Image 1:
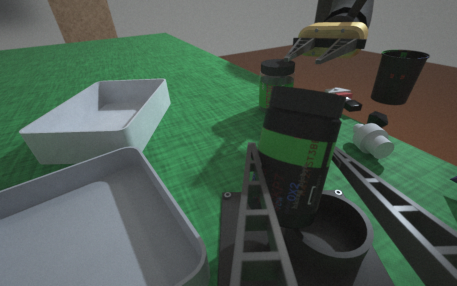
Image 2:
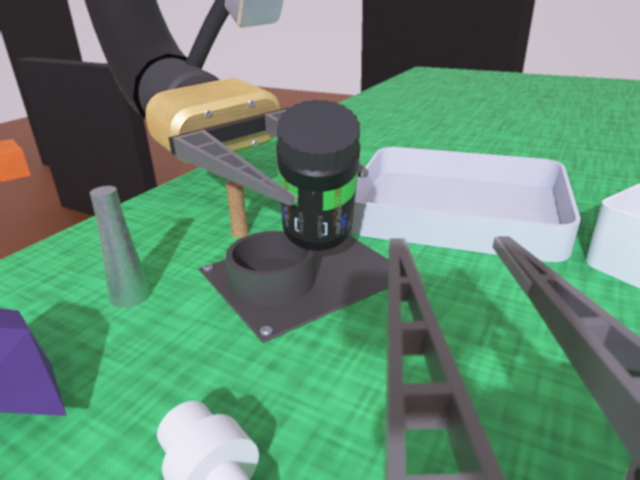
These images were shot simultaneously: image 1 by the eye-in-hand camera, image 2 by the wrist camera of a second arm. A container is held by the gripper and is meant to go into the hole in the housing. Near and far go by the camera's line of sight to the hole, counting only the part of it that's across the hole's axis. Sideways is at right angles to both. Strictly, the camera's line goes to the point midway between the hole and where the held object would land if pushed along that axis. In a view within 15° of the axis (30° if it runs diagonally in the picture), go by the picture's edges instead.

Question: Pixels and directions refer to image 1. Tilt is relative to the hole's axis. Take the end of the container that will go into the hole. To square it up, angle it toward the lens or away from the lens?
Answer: Away from the lens

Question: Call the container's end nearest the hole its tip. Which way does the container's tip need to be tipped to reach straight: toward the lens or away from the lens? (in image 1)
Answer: Away from the lens, by 24°.

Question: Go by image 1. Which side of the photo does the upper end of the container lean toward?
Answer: The right.

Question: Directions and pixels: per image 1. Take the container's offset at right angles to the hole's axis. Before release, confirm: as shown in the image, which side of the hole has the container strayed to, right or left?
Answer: Left
